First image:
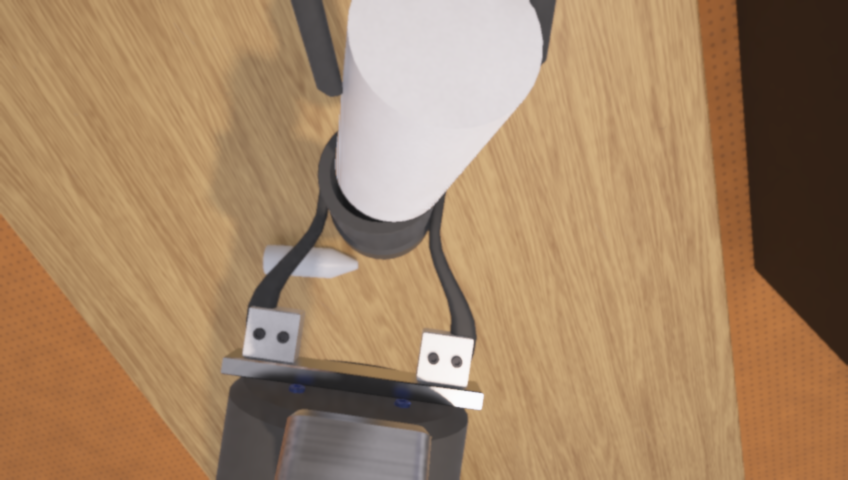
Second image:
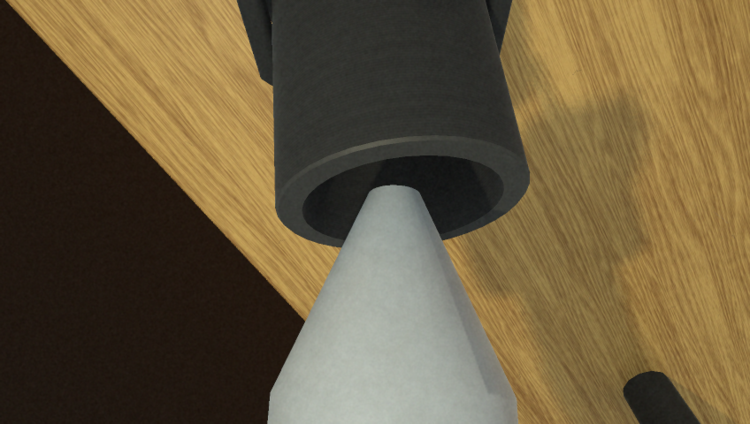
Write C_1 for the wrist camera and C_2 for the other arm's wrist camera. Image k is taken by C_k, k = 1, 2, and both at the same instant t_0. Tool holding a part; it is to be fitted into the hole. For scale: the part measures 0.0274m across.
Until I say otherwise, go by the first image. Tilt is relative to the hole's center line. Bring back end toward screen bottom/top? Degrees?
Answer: Toward screen bottom, 2.6°
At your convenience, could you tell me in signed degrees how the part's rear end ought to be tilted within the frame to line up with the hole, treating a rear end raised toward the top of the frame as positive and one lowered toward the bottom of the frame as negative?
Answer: -2.6°
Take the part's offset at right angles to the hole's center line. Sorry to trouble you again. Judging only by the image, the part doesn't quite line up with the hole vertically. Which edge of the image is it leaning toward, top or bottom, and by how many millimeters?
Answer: Bottom, 5.5 mm
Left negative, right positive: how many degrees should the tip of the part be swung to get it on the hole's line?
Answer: 7.5°
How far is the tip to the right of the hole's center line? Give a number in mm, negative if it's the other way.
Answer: 0.6
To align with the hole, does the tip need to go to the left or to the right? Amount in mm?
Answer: Left, 0.6 mm
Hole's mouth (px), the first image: (379, 173)
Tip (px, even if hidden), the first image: (381, 192)
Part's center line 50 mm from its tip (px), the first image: (408, 127)
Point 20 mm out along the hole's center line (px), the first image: (377, 153)
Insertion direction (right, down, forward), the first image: [-0.05, 0.13, 0.99]
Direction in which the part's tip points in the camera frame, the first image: [-0.18, 0.17, 0.97]
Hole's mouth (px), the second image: (402, 207)
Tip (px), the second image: (394, 195)
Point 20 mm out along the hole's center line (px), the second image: (422, 351)
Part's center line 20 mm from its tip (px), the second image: (392, 353)
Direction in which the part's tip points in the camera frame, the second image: [0.02, -0.94, 0.35]
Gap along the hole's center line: 0.6 mm
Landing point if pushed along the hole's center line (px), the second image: (393, 191)
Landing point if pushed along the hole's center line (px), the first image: (381, 192)
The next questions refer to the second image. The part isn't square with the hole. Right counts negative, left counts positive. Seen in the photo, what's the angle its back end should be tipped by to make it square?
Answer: -7.3°
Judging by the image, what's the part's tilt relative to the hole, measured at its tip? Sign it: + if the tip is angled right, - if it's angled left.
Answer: 7.3°
